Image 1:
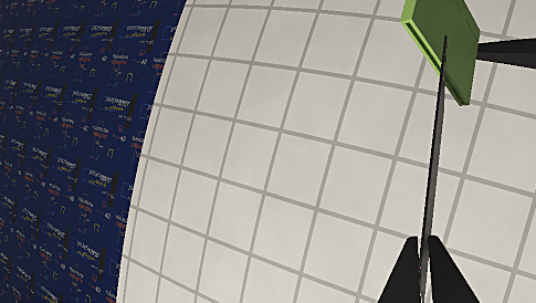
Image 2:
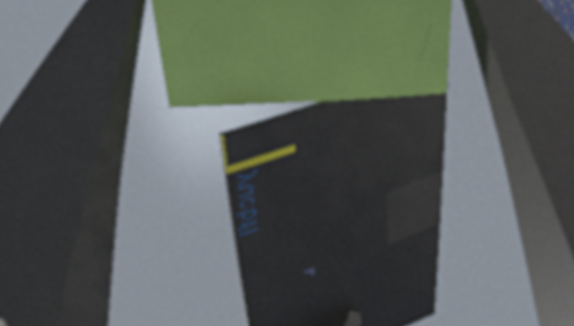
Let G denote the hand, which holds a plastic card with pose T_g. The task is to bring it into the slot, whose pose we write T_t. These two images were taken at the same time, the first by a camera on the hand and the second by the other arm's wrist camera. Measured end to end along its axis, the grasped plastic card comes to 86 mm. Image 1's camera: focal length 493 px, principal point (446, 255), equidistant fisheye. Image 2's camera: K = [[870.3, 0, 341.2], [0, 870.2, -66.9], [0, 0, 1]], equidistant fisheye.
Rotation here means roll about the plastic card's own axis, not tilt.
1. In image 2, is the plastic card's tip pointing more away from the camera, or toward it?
toward

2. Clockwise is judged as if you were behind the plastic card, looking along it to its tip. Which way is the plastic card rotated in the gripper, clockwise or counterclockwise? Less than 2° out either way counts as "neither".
neither

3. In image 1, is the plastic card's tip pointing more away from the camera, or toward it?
away
